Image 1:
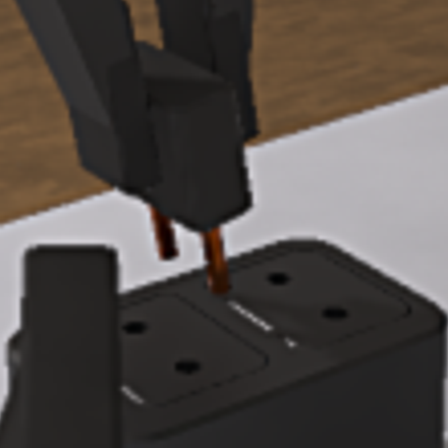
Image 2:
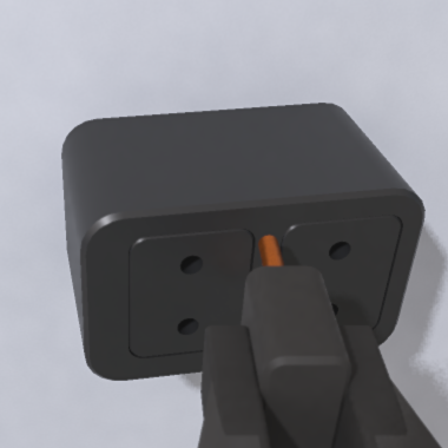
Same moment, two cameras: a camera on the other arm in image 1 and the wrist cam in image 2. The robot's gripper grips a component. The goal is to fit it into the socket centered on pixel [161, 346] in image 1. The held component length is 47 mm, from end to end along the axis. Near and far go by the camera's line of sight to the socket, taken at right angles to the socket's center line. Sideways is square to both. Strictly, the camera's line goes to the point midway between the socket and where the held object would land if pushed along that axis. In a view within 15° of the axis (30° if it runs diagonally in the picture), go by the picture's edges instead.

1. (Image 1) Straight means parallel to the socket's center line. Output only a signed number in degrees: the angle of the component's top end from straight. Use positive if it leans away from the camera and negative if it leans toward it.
-5
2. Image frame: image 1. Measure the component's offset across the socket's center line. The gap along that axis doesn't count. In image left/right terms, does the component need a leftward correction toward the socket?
Yes
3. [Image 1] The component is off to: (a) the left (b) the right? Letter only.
b
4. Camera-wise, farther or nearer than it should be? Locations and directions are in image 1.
Farther
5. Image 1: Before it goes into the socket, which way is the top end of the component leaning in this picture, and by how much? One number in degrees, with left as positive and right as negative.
8°
